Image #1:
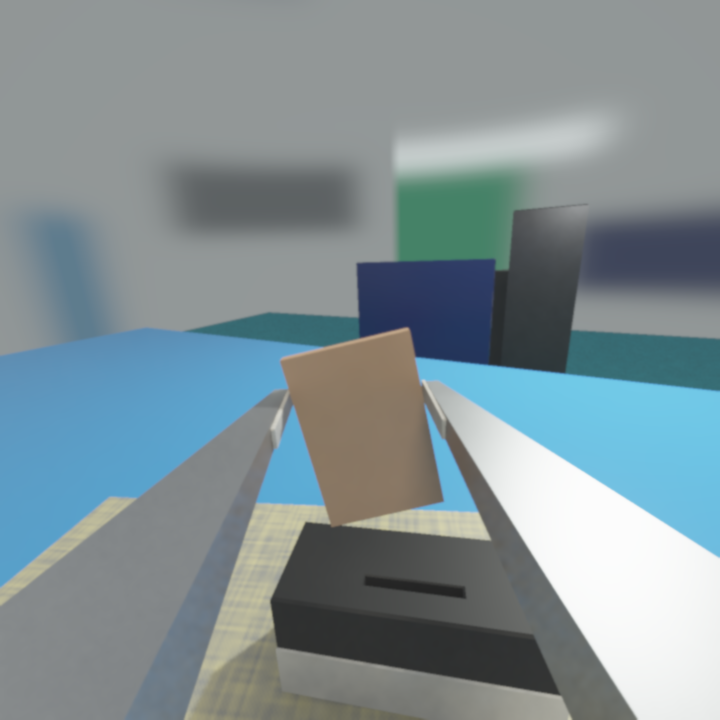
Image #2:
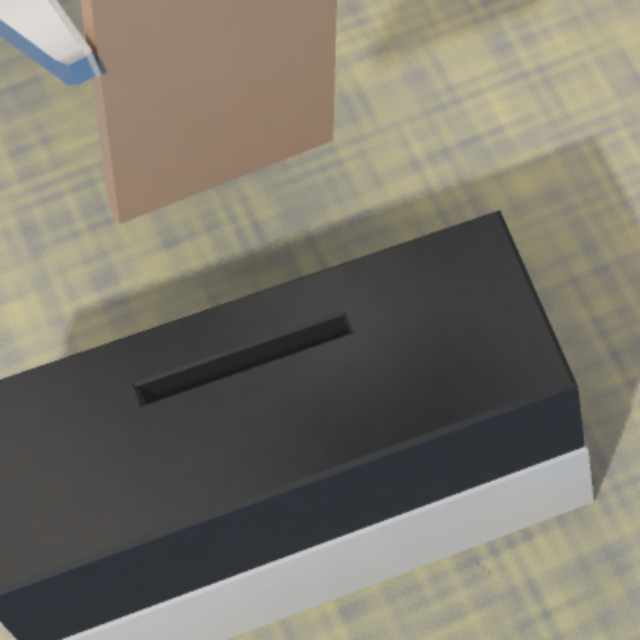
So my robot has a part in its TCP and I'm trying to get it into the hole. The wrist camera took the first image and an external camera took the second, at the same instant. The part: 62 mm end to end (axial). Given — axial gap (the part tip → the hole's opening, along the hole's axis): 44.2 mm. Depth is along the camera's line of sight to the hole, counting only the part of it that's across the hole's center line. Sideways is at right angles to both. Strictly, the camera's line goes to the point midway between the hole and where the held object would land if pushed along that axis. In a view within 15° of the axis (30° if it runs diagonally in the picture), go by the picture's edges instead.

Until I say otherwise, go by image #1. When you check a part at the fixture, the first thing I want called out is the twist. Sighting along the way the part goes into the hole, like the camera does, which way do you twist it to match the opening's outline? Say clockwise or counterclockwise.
clockwise
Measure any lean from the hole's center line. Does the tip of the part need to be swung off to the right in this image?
No.
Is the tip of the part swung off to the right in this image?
Yes.
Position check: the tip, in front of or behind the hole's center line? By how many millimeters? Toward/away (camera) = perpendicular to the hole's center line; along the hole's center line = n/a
in front, 9 mm
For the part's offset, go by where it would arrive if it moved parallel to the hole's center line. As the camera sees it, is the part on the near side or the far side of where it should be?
the near side
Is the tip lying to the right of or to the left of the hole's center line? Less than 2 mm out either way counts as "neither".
left
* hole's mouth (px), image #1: (413, 585)
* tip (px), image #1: (387, 511)
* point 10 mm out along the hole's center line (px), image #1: (413, 566)
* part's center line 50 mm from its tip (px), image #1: (353, 380)
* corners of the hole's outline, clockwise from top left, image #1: (365, 574), (463, 587), (464, 597), (363, 584)
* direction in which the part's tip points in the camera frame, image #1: [0.23, 0.94, 0.26]
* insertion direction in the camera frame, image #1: [0.04, 0.96, 0.29]
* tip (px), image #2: (223, 174)
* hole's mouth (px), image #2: (244, 358)
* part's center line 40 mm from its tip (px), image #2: (215, 12)
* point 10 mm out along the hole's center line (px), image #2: (232, 332)
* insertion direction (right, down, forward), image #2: [-0.03, 0.43, 0.90]
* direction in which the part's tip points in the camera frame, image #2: [-0.20, 0.50, 0.84]
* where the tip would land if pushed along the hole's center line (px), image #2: (274, 303)
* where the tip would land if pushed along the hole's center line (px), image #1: (389, 604)
